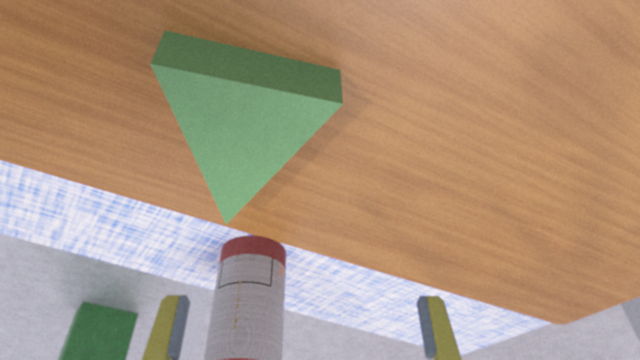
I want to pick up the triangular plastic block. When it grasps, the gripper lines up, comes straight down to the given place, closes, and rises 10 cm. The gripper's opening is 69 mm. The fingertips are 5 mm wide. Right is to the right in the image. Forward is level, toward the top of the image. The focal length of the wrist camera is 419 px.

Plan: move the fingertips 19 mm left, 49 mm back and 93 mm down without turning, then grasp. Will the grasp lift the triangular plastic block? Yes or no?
Yes

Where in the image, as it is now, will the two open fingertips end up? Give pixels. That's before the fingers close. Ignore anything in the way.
(207, 174) and (336, 175)

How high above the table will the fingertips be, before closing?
13 mm
